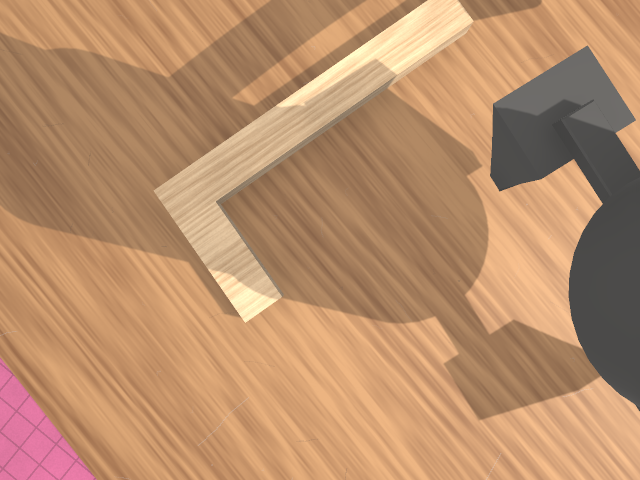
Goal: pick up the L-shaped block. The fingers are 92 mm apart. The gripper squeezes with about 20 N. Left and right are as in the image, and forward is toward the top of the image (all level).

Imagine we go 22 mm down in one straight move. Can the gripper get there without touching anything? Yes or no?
No
